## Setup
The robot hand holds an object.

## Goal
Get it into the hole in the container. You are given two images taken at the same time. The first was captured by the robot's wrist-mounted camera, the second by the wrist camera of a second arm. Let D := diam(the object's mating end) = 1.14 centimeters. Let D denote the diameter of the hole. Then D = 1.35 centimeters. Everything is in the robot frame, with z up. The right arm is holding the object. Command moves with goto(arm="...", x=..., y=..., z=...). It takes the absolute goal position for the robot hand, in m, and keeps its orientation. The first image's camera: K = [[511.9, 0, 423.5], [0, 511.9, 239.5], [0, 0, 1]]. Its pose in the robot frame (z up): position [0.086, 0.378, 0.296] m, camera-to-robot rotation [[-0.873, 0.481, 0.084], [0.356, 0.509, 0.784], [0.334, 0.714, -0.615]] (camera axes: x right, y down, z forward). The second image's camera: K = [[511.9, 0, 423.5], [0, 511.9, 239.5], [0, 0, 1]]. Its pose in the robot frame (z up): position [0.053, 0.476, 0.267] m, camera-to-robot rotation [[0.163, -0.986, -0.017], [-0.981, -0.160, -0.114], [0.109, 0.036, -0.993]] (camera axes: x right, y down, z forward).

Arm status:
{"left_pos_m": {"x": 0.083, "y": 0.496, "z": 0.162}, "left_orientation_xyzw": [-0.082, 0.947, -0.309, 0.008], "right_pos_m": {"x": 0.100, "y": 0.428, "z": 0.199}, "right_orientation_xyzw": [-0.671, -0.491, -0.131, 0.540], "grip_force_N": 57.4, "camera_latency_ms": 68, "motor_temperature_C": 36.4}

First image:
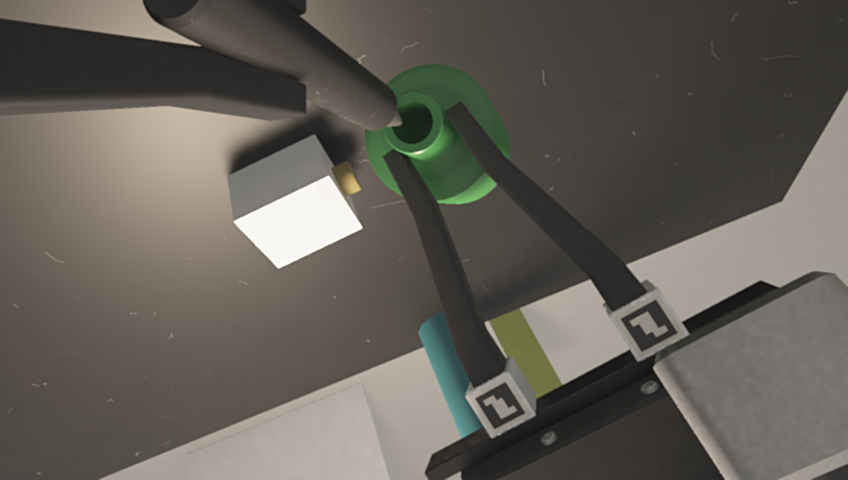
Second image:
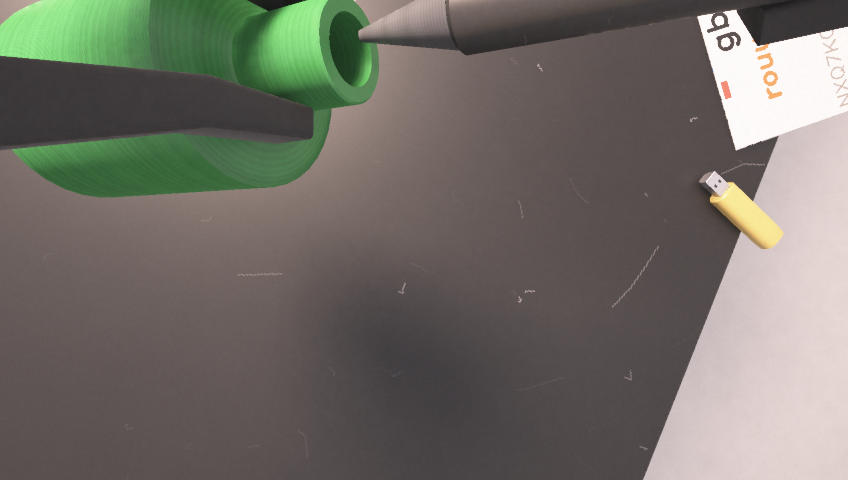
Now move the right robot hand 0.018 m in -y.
goto(arm="right", x=0.100, y=0.410, z=0.199)
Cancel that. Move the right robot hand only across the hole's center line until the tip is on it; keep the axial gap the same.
goto(arm="right", x=0.097, y=0.429, z=0.201)
